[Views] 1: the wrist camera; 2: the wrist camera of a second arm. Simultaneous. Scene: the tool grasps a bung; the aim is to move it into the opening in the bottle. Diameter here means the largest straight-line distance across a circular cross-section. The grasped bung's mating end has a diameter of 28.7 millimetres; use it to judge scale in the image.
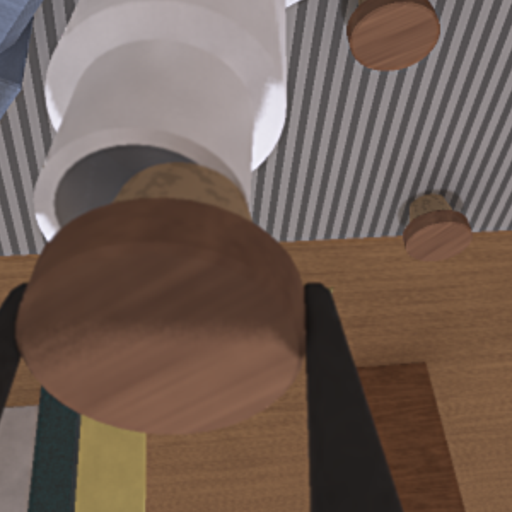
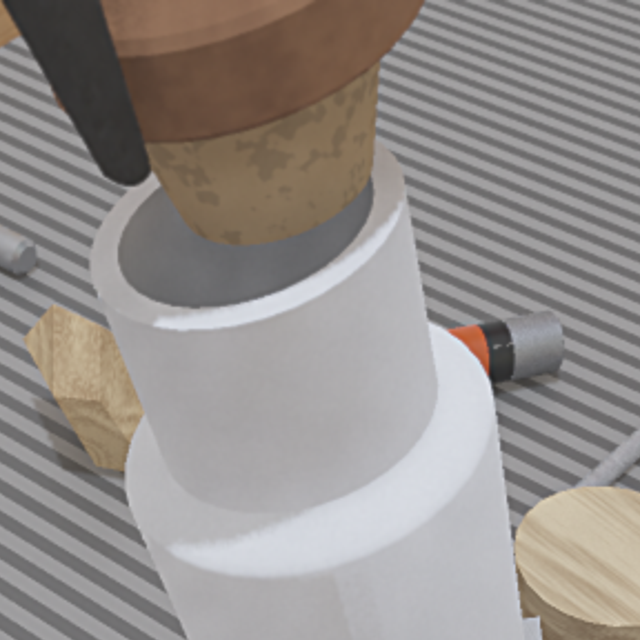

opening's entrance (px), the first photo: [142, 213]
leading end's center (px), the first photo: [182, 214]
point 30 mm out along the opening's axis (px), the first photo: [107, 367]
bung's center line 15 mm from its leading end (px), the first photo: [171, 282]
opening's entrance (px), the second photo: [243, 220]
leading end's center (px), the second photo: [275, 181]
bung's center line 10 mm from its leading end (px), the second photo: [254, 97]
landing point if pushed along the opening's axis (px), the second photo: [275, 182]
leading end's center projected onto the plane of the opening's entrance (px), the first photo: [182, 213]
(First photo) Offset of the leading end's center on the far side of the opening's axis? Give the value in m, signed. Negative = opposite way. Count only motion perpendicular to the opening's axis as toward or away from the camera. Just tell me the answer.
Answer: -0.0015
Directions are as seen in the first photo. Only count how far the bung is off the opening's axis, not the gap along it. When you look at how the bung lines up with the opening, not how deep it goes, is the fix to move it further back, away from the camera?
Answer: Yes
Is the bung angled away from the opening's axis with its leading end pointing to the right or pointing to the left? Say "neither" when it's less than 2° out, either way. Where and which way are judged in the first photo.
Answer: neither
